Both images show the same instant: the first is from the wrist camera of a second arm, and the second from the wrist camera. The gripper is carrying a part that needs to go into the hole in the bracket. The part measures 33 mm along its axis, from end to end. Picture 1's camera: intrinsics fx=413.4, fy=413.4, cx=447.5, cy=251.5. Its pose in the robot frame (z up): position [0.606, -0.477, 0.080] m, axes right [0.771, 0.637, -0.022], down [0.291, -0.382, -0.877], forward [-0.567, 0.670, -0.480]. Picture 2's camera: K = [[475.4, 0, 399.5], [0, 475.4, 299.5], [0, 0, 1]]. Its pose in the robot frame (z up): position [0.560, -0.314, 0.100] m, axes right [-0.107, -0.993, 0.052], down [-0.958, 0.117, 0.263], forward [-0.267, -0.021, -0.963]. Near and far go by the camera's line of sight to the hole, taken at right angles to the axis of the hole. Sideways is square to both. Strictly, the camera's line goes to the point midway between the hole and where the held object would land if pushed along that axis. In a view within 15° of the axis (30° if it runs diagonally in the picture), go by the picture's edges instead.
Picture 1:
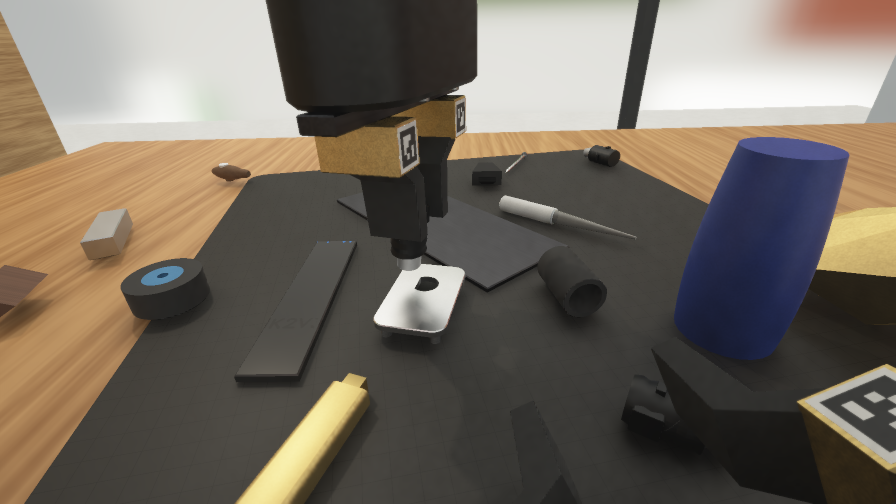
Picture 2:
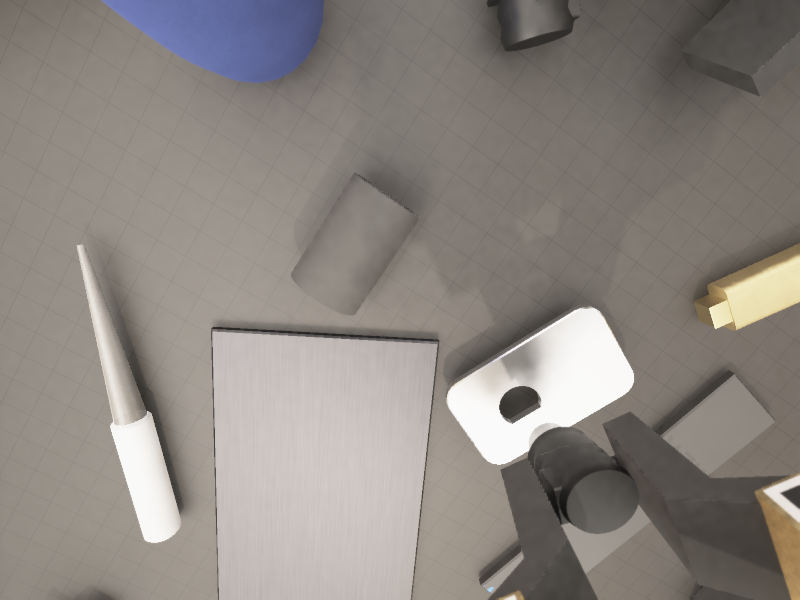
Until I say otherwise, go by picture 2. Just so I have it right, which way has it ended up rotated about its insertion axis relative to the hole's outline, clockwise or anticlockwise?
Clockwise
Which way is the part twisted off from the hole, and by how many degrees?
Clockwise, 19°
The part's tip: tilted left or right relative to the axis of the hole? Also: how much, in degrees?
6 degrees left
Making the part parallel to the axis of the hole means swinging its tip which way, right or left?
Right
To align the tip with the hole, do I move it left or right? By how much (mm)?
1.2 mm left
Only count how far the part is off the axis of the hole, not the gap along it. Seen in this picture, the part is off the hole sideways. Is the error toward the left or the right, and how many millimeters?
Toward the right, 1.2 mm
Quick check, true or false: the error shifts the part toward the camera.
False
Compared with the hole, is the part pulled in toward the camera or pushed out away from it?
Pushed out
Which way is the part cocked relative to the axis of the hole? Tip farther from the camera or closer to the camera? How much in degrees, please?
6 degrees farther
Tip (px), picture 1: [408, 263]
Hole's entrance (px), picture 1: [425, 283]
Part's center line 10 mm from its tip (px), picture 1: [408, 247]
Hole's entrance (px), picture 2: [520, 405]
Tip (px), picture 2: [547, 441]
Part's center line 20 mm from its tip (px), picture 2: [577, 474]
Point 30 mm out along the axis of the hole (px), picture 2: [555, 462]
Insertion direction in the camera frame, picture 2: [-0.05, -0.26, 0.96]
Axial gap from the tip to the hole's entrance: 11.4 mm
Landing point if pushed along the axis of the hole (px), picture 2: [534, 421]
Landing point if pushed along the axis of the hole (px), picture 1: [410, 283]
